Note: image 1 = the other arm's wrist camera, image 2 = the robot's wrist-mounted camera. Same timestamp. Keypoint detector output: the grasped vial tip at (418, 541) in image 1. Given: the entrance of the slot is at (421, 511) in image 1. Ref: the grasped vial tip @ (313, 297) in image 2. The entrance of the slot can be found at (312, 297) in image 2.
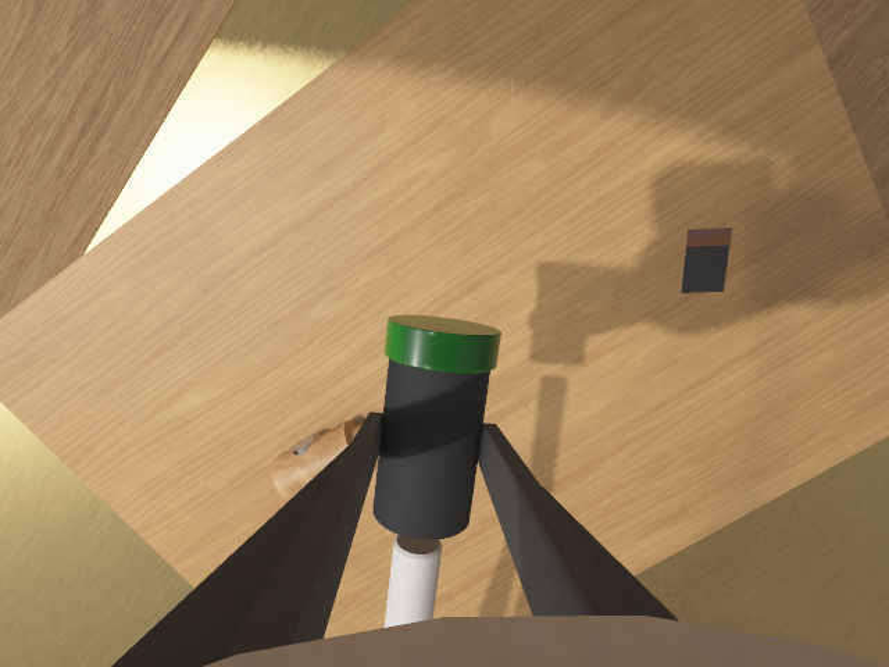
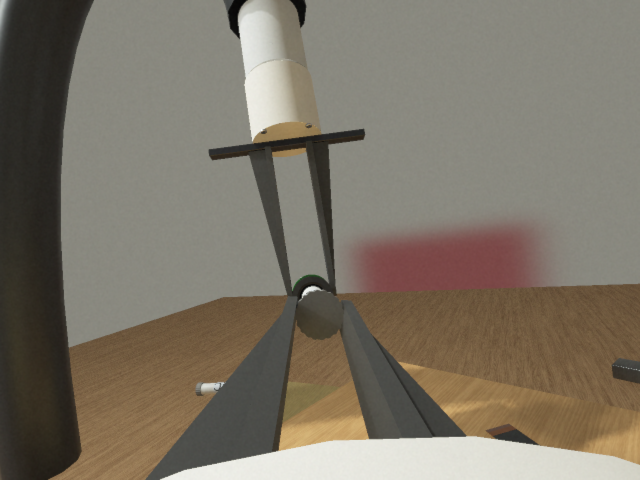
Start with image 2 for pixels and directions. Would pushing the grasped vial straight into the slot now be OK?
Yes. It's lined up and straight, so push it straight in.
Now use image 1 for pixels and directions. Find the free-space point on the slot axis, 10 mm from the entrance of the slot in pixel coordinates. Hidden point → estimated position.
(417, 543)
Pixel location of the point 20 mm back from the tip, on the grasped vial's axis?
(410, 603)
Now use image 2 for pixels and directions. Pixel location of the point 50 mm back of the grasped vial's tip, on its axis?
(315, 303)
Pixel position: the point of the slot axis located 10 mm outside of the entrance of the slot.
(313, 298)
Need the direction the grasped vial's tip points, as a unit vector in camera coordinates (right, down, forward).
[-0.04, 0.10, 0.99]
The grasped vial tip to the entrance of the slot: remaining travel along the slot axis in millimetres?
8.9 mm
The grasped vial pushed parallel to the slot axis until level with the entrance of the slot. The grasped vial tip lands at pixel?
(312, 296)
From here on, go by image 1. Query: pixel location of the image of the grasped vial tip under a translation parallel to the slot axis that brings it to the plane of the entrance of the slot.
(422, 512)
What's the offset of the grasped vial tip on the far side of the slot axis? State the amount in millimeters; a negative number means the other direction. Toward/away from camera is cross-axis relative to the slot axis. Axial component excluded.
-0.5
